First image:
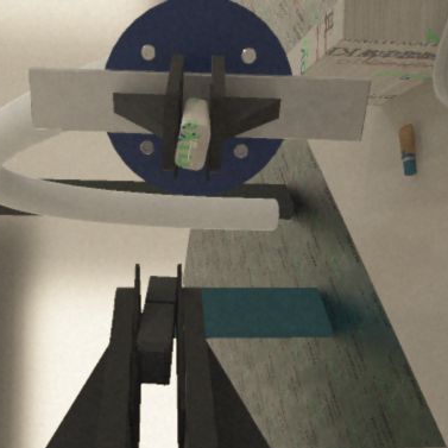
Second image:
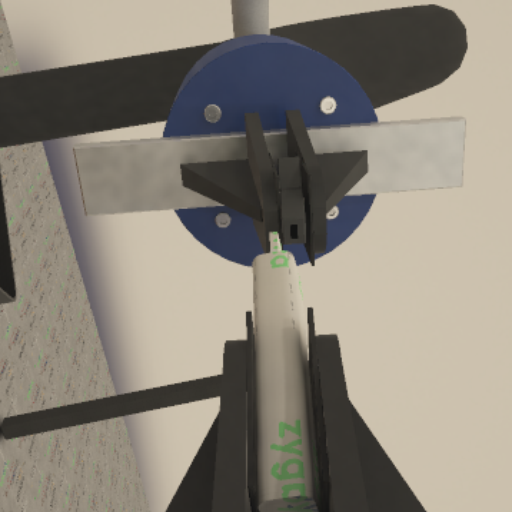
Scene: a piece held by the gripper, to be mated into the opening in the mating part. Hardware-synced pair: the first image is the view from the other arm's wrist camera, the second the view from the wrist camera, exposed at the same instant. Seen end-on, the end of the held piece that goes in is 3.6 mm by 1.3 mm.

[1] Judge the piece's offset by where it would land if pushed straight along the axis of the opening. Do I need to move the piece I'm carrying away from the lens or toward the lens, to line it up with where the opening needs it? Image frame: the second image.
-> I need to move it away from the lens.
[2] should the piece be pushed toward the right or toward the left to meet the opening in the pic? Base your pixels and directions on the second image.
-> toward the right
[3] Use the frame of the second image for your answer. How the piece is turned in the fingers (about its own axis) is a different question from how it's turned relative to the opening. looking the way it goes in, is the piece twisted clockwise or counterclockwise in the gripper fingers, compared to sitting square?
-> counterclockwise
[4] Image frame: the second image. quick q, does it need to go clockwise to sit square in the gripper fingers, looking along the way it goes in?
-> yes
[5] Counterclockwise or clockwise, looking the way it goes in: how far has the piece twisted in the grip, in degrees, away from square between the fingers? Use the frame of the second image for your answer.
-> counterclockwise, 9 degrees
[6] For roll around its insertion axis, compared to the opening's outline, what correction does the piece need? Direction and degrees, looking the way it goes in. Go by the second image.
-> Clockwise 9°
